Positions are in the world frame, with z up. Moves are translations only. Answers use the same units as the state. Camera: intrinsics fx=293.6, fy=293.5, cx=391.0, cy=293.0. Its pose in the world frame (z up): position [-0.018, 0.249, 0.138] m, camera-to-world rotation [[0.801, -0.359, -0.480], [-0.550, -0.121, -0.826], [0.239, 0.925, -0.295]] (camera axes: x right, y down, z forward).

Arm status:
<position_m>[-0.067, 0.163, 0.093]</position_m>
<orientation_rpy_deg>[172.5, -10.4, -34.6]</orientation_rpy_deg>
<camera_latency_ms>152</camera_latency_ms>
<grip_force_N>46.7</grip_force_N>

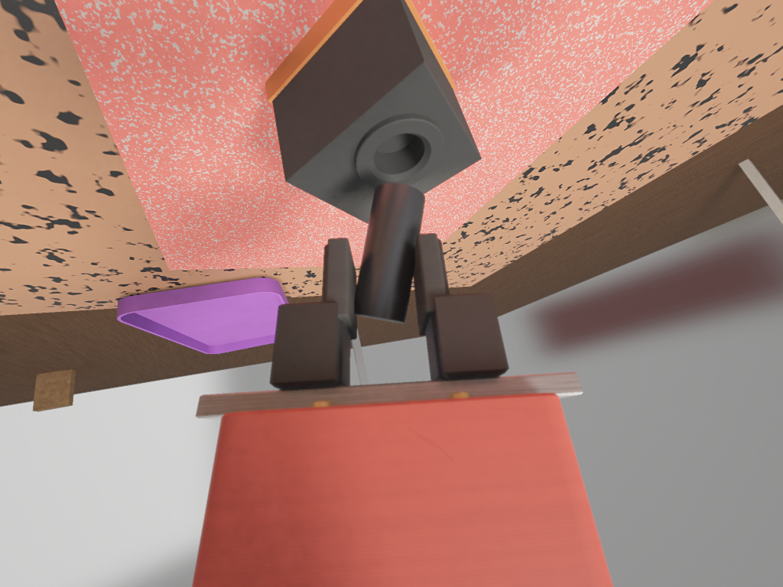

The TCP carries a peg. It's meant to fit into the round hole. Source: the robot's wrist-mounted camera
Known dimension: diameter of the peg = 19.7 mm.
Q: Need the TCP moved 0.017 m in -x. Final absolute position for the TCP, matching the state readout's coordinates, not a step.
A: [-0.084, 0.163, 0.093]
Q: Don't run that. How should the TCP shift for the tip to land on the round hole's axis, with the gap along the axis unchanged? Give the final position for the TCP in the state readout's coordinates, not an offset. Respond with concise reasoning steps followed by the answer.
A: Now at [-0.067, 0.163, 0.093]
Move by [0.004, -0.001, 0.000]
x: -0.067 + 0.004 = -0.063
y: 0.163 - 0.001 = 0.162
z: 0.093 + 0.000 = 0.093
=> [-0.063, 0.162, 0.093]
